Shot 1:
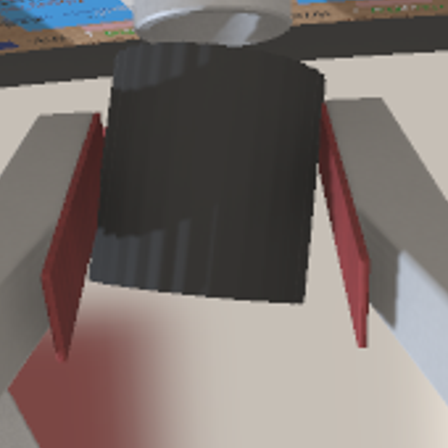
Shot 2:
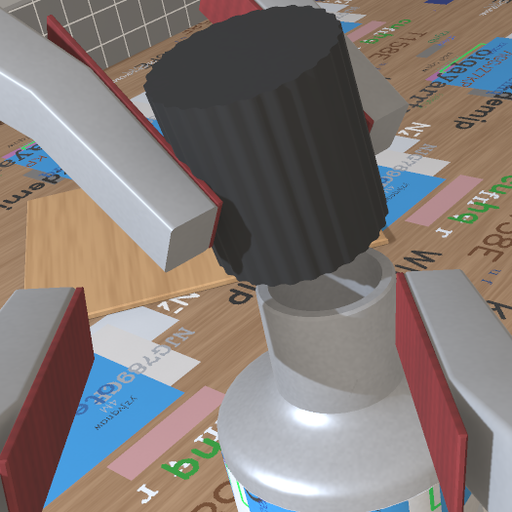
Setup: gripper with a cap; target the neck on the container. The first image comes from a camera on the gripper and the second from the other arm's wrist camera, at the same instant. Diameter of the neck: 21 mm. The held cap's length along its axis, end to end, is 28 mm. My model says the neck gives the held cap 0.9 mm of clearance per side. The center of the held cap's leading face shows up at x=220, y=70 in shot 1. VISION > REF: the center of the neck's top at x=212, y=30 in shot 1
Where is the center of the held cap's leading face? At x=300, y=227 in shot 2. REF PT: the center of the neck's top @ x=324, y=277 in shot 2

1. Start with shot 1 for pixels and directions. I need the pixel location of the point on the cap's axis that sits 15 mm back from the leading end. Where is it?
x=207, y=189

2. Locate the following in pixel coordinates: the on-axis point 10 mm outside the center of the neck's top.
x=215, y=104

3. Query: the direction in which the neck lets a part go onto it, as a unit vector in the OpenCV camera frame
[-0.05, -1.00, 0.08]

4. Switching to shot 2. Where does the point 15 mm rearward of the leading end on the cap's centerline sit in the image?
x=270, y=140

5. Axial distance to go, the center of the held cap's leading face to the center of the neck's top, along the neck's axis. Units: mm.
7 mm

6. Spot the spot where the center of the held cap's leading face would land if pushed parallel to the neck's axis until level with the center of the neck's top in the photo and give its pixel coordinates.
x=307, y=265

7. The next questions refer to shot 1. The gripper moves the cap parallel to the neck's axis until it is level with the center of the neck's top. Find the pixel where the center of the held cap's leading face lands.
x=218, y=20

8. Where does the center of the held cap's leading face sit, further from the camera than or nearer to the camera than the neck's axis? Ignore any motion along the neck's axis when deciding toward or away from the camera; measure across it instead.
nearer

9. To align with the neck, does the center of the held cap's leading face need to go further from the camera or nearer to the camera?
further

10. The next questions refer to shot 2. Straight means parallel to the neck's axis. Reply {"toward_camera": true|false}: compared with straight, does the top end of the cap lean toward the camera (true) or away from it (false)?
{"toward_camera": true}

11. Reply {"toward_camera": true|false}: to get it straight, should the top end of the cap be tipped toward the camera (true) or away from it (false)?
{"toward_camera": false}
